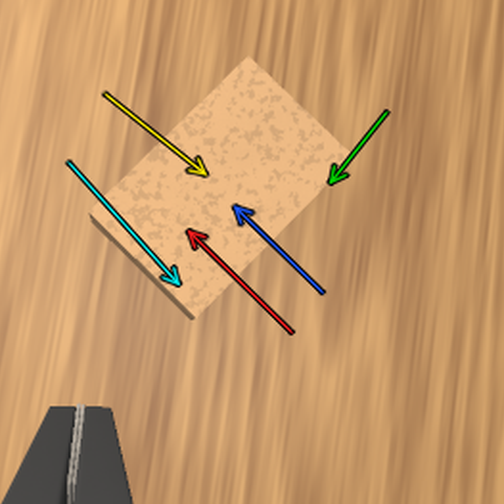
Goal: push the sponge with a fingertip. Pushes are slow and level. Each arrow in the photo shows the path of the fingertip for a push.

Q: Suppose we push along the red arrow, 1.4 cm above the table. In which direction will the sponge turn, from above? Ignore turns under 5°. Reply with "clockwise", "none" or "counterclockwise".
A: clockwise
